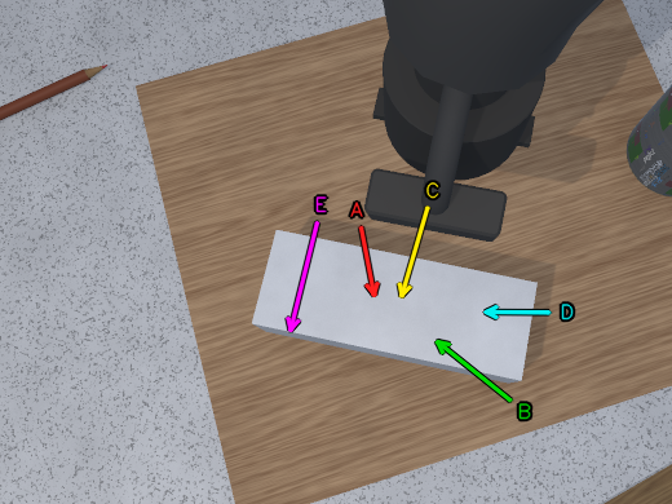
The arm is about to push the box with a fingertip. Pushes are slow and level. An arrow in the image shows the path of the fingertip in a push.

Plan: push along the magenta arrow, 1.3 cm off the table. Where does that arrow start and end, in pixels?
From [317, 222] to [290, 329]

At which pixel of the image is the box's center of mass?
[395, 308]

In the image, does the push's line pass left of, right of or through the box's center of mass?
Left of it

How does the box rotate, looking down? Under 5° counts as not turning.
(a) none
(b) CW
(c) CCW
c
